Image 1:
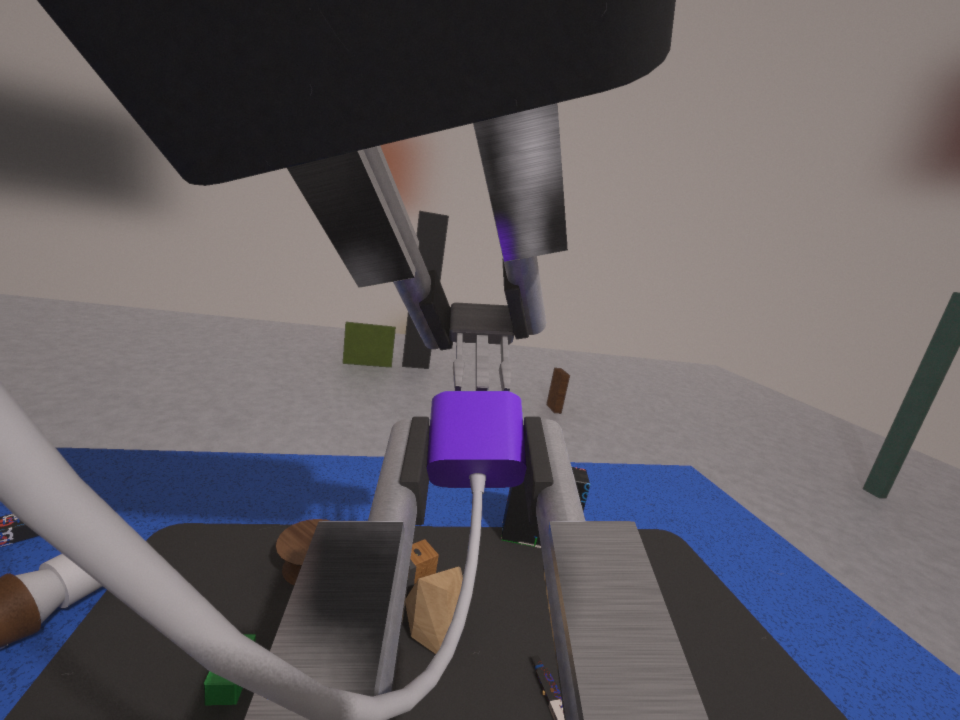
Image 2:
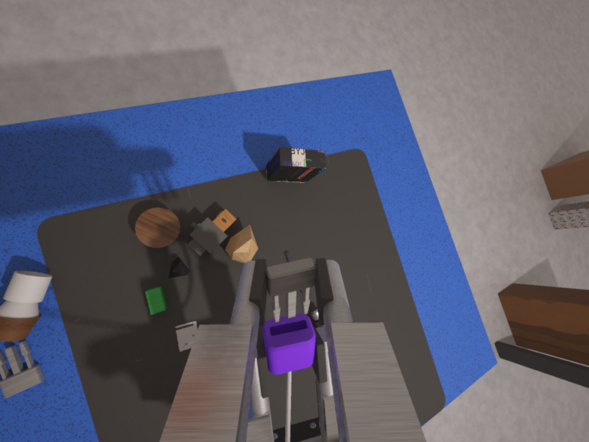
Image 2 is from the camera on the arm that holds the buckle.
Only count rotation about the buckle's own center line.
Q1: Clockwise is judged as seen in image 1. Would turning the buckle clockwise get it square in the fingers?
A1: no
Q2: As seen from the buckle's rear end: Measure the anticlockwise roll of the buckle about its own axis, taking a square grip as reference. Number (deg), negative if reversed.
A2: 18
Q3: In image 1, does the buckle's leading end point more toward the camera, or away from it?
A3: toward
